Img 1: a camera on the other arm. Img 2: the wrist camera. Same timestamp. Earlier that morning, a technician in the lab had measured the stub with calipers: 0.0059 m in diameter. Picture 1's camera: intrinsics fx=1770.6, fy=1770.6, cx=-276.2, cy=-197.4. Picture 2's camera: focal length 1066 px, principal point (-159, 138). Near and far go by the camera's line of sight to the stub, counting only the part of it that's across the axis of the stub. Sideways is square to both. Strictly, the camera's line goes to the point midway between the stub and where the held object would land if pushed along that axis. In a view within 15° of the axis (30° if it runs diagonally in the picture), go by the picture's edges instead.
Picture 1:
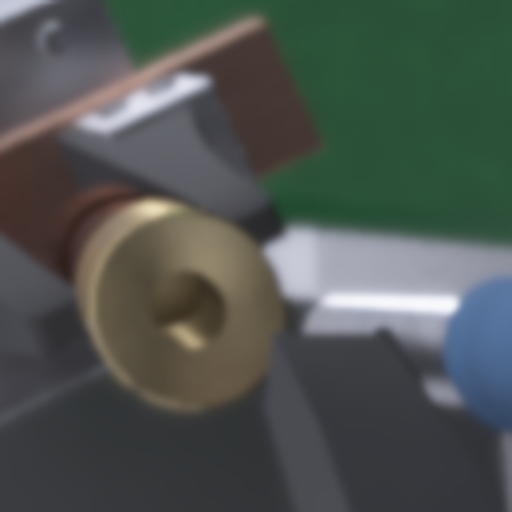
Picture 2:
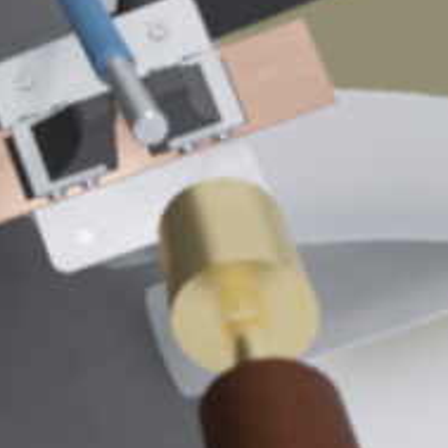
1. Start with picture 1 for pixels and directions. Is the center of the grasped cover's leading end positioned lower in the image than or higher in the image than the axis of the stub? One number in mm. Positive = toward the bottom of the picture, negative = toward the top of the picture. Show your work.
Leading end at (188, 308), stub at (346, 341)
Gap along the axis ≈ 34.6 mm
Pushed straight on, it lands at (320, 312)
Its miss has a component of 27.6 px toward the top of the picture
Scale that way ≈ 15.84 px/mm
Offset = 27.6 / 15.84 = 1.7 mm
Final answer: -1.7
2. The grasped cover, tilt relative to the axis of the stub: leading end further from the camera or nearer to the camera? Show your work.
Leading end at (188, 308)
50 mm back along its center line: (136, 268)
If it were straight, that would be at (75, 305)
The difference has a component of 60.6 px further from the camera
At about 8.95 px/mm, that's 60.6 / 8.95 = 6.8 mm
Its rear end leans asin(6.8 / 50) = 8° that way, so its leading end points nearer to the camera
Final answer: Nearer
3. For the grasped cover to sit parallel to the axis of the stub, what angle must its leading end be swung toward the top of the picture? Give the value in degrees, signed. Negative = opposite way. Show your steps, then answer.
Leading end at (188, 308)
50 mm back along its center line: (136, 268)
If it were straight, that would be at (75, 305)
The difference has a component of 40.0 px toward the top of the picture
At about 9.24 px/mm, that's 40.0 / 9.24 = 4.3 mm
Its rear end leans asin(4.3 / 50) = 5° that way, so its leading end points toward the bottom of the picture
Final answer: 5
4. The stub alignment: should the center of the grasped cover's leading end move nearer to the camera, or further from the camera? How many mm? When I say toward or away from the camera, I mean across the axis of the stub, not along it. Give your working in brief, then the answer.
Picture 1: leading end at (188, 308), stub at (346, 341)
Picture 2: leading end at (219, 229), stub at (149, 130)
Let g be the gap along the axis, d the offset away from picture 1's camera, and s the offset downward in picture 1
s ≈ -1.7 mm
In picture 1 it looks 12.6 mm out along the axis: 0.32 g - 0.95 d - 0.02 s = 12.6
In picture 2 it looks 16.0 mm out along the axis: 0.5 g - 0.08 d + 0.86 s = 16.0
Solving: g = 34.7 mm, d = -1.5 mm
Final answer: 1.5 mm further
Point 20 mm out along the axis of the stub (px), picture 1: (258, 335)
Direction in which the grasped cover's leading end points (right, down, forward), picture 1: [-0.14, -0.19, -0.97]
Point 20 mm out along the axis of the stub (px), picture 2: (182, 190)
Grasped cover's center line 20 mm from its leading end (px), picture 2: (243, 315)
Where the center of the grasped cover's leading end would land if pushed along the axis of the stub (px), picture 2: (155, 117)
